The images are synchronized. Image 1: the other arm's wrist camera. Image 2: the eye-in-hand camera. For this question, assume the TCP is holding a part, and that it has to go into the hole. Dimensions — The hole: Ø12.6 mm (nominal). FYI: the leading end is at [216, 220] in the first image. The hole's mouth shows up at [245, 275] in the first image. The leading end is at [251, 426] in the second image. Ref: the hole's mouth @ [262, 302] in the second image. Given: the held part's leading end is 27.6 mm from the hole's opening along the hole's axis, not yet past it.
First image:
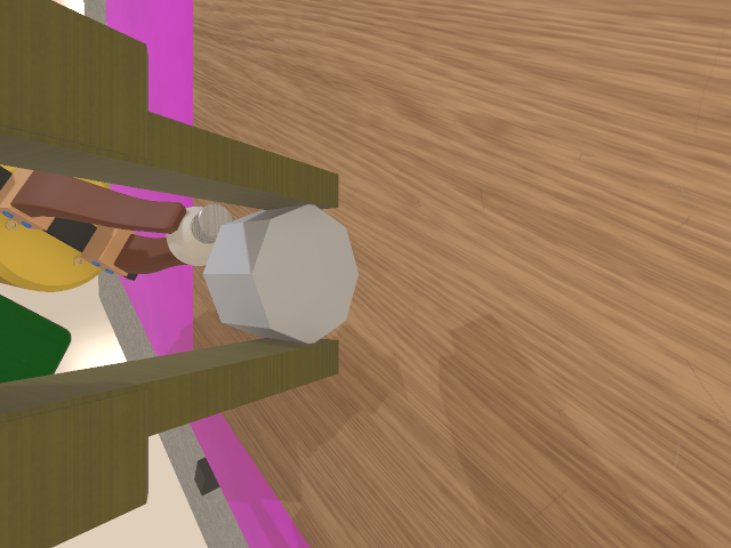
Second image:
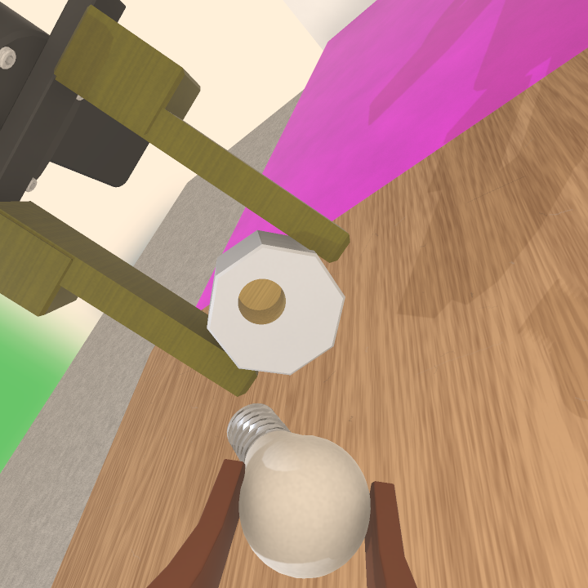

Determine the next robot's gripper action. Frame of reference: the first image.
Tilt the part's back end 10° toward the top of the picture and 16° nearer to the camera, pivoting on its leading end. Move the part 18 mm toward the bottom of the picture and 9 mm nearer to the camera. Then slide it straight in.
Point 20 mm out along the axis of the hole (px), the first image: [208, 275]
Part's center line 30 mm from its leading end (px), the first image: [196, 238]
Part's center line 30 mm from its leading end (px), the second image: [315, 518]
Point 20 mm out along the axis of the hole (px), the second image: [267, 328]
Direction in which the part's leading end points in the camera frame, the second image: [-0.43, -0.29, 0.85]
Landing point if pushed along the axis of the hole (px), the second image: [246, 371]
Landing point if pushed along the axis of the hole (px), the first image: [266, 213]
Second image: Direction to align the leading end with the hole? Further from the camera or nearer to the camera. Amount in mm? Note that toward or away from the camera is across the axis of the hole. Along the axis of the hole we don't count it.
Nearer, 19 mm
